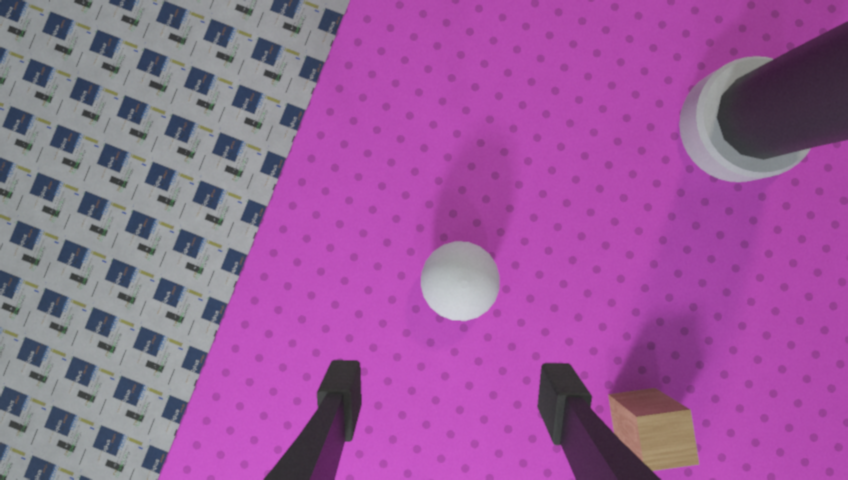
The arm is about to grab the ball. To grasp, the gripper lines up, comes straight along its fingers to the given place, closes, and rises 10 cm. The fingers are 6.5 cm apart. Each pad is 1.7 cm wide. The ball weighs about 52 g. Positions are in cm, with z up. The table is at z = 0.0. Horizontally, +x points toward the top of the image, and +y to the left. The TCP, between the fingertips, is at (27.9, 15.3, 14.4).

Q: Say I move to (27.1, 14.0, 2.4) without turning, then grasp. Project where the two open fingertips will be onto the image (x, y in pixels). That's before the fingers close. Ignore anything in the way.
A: (411, 329) and (503, 330)

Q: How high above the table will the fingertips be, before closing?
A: 2.4 cm

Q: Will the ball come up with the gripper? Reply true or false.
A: false

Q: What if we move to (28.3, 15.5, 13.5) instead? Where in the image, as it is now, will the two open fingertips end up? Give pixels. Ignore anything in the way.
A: (360, 365) and (525, 368)

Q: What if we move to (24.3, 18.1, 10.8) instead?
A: (316, 432) and (454, 434)
